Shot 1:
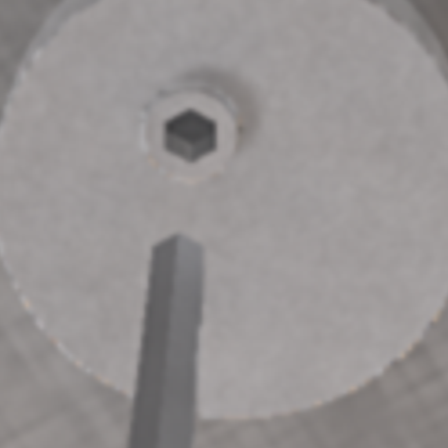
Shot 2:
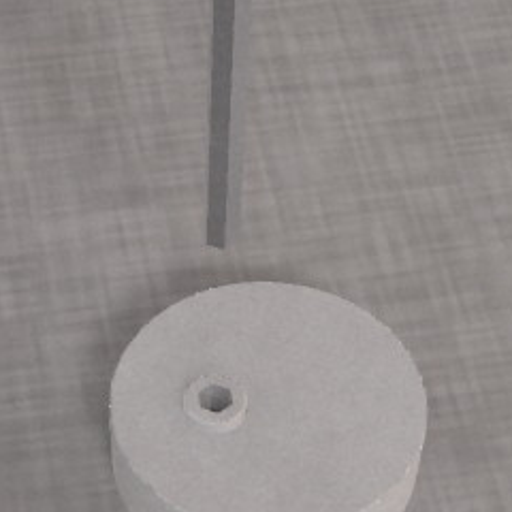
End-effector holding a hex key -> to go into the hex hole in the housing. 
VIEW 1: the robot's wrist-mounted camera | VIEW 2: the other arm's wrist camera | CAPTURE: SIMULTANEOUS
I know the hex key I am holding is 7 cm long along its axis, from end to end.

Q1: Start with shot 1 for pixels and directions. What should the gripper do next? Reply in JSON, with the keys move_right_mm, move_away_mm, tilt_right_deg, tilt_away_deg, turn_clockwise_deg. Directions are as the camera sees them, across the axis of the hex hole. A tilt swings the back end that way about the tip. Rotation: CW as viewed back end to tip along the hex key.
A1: {"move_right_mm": 0.0, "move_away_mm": 0.1, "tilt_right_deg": 0, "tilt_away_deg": 0, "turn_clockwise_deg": 0}
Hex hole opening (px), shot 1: (190, 135)
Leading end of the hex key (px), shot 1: (179, 258)
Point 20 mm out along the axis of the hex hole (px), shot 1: (183, 208)
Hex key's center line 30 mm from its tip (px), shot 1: (164, 416)
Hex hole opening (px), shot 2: (215, 398)
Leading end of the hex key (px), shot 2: (221, 237)
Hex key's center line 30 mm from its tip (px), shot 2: (228, 44)
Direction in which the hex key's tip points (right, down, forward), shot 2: [-0.02, 0.49, 0.87]
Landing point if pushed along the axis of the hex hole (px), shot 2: (214, 398)
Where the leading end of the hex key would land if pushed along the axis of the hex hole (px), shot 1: (190, 135)
